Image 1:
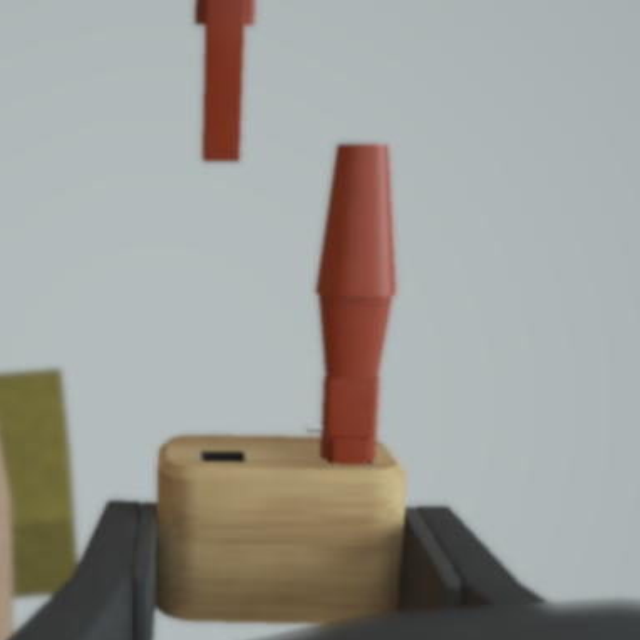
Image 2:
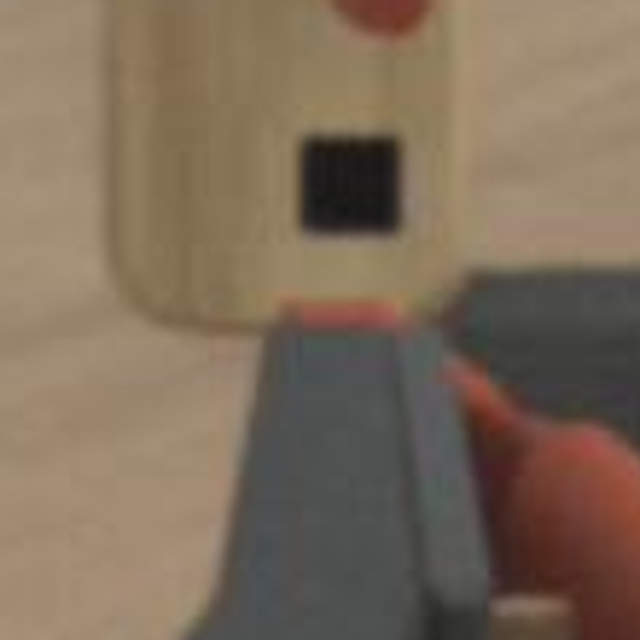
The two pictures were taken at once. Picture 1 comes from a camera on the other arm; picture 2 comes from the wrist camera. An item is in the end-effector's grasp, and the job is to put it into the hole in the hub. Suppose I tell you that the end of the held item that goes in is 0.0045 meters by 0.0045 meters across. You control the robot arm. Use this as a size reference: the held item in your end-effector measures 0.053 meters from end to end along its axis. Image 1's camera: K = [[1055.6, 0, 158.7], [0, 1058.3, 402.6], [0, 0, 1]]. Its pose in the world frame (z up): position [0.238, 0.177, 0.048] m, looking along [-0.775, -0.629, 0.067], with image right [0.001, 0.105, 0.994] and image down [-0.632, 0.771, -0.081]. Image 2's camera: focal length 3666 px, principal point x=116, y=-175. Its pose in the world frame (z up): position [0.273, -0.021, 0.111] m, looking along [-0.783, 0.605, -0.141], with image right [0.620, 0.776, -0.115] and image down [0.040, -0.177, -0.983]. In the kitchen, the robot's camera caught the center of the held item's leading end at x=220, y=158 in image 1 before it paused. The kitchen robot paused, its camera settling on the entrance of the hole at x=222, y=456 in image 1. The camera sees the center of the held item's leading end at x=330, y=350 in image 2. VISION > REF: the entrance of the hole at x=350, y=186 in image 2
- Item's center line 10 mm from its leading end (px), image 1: x=223, y=71
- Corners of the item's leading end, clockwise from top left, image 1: x=201, y=155, x=238, y=156, x=240, y=162, x=202, y=161
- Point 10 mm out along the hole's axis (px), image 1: x=224, y=377
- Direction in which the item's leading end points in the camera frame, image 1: [-0.01, 0.92, 0.38]
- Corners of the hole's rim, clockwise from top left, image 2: x=301, y=137, x=399, y=137, x=399, y=234, x=301, y=235
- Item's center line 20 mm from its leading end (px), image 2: x=455, y=461
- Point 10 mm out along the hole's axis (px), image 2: x=360, y=219
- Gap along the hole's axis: 36.1 mm
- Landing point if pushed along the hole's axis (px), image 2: x=299, y=205
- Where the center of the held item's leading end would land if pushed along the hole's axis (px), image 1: x=214, y=450
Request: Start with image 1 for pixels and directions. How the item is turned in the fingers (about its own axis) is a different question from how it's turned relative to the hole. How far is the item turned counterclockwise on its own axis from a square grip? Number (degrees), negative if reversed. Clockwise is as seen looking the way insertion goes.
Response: 0
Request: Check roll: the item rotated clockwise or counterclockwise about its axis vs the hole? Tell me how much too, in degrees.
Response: 0 degrees
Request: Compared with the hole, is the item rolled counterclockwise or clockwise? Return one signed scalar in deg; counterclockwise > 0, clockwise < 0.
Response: 0
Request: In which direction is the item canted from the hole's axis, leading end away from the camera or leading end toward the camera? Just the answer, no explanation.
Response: Away
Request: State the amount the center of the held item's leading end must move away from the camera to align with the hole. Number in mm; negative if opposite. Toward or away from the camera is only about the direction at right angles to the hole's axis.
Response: -2.6
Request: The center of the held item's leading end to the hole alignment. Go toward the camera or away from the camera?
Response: Toward
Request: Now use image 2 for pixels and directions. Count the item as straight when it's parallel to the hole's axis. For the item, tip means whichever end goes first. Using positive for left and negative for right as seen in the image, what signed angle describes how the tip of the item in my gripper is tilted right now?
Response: 11°
